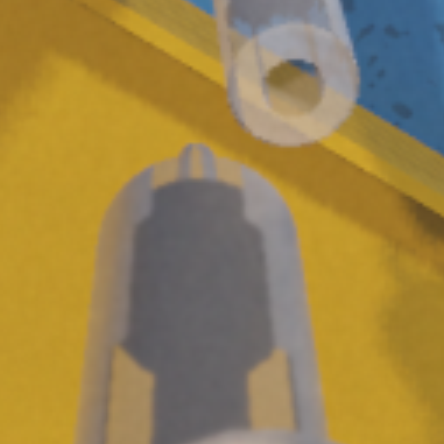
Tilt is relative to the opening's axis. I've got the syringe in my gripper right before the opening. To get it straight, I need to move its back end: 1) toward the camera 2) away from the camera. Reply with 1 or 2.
2
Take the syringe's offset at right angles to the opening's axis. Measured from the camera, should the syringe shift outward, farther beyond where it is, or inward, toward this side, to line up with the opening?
Inward
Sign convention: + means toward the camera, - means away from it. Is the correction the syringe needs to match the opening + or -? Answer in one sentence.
The correction is +.
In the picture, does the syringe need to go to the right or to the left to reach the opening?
It needs to go to the right.
